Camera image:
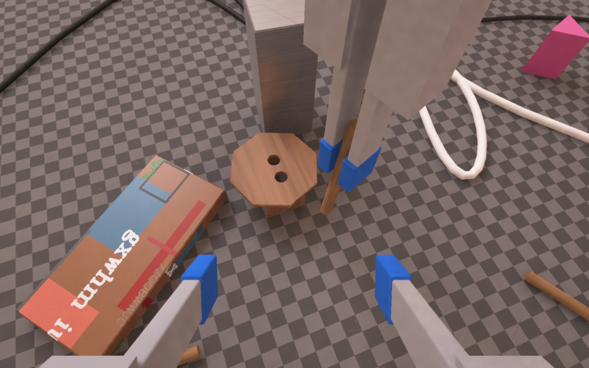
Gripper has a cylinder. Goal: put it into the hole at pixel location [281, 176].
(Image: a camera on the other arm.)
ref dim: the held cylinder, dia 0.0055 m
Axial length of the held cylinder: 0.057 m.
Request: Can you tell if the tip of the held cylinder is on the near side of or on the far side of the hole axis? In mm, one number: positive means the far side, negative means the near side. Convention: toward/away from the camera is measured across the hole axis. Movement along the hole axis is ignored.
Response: -20.1

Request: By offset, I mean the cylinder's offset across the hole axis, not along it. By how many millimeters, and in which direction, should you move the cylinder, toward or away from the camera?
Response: 20.1 mm away from the camera

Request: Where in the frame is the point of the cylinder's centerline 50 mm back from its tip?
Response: (351, 137)

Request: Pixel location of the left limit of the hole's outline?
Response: (274, 176)

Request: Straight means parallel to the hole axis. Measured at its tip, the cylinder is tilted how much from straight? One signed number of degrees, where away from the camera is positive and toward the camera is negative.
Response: -9°

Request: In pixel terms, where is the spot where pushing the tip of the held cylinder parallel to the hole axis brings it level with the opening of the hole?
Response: (325, 214)

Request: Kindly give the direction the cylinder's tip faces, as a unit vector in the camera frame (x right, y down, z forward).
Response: [-0.13, 0.60, 0.79]

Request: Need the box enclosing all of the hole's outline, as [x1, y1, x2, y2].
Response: [274, 171, 287, 182]

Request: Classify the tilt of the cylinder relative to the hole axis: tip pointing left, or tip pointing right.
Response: Left

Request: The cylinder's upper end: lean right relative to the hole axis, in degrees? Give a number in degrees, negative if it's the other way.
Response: 6

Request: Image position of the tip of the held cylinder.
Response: (326, 210)
